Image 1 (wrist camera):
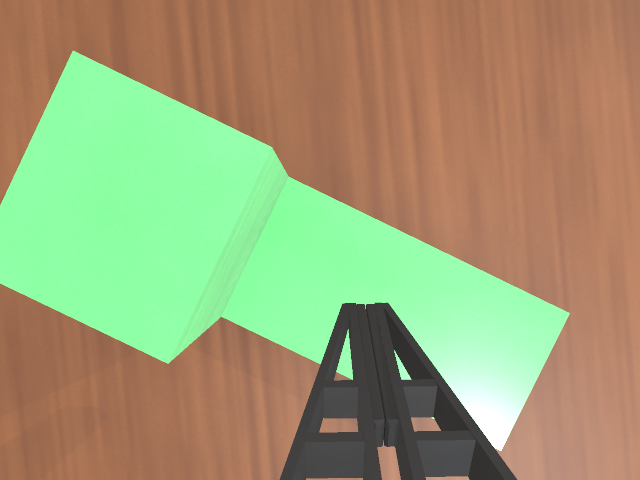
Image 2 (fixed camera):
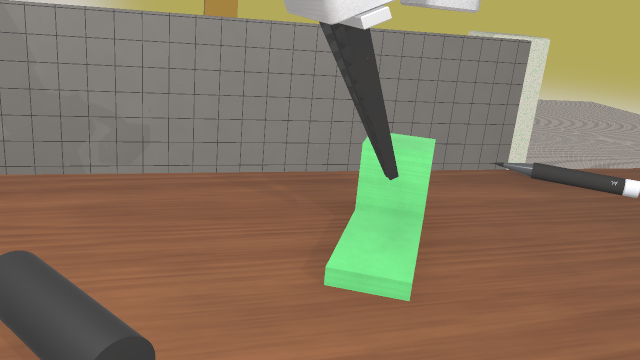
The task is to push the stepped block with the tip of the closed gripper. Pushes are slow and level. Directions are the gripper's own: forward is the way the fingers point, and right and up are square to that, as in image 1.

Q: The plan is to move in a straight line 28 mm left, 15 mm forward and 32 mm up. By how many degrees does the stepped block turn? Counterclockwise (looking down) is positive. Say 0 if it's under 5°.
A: 10

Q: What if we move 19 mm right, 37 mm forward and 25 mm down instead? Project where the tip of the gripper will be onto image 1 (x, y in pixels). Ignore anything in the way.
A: [411, 309]

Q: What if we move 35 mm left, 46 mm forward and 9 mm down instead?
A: [242, 254]

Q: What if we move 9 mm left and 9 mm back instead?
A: [324, 340]

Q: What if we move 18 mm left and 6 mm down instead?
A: [286, 336]

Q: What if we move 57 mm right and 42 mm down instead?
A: [574, 441]
